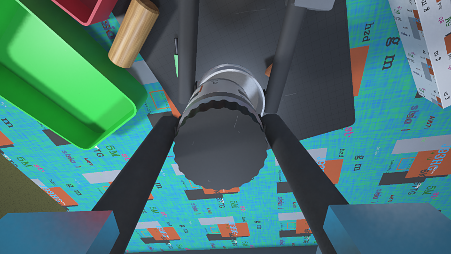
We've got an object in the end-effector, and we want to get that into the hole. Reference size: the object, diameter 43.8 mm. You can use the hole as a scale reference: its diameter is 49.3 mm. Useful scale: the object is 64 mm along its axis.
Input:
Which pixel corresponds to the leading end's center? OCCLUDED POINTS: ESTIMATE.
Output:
(219, 107)
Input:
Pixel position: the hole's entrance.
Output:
(229, 105)
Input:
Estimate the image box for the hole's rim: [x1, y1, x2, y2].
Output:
[196, 71, 262, 135]
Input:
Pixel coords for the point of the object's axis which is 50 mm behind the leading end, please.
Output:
(220, 138)
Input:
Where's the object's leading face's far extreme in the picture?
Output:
(222, 132)
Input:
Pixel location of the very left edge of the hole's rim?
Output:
(196, 108)
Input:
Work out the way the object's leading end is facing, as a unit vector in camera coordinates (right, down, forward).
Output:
[-0.02, -0.40, 0.92]
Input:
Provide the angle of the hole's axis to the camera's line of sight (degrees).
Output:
17.4 deg
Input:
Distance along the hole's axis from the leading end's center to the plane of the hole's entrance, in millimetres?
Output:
0.1 mm
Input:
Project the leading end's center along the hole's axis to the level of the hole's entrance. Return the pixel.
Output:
(219, 107)
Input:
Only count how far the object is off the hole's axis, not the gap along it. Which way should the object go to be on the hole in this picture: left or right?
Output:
right
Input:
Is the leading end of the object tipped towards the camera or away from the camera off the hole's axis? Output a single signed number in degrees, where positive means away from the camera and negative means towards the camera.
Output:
0.0
